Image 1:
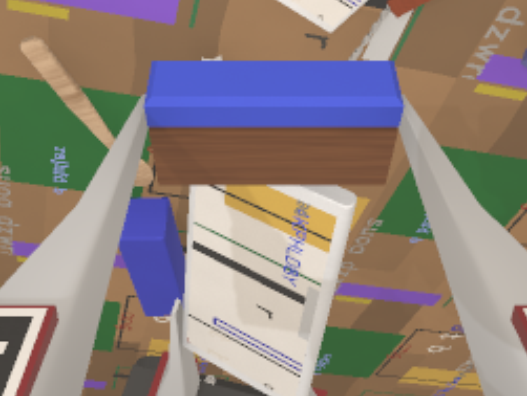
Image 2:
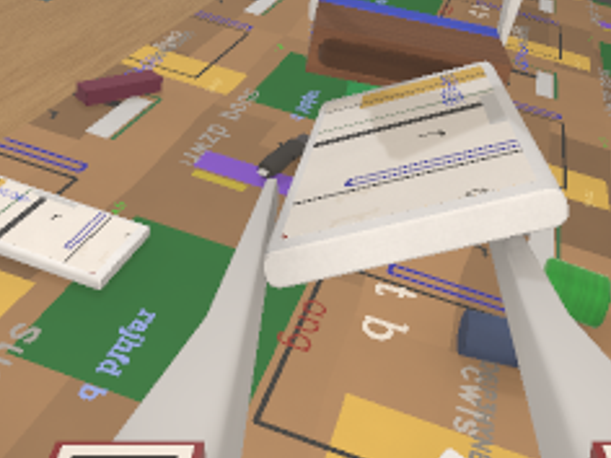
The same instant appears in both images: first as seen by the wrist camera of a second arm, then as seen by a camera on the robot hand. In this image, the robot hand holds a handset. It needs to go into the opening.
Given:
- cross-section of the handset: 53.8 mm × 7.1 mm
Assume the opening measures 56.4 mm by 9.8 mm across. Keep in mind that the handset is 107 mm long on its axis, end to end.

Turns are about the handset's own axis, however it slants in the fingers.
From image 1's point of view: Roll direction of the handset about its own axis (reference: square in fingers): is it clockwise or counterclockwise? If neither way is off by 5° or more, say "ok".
Clockwise
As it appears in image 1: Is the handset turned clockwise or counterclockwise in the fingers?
Clockwise
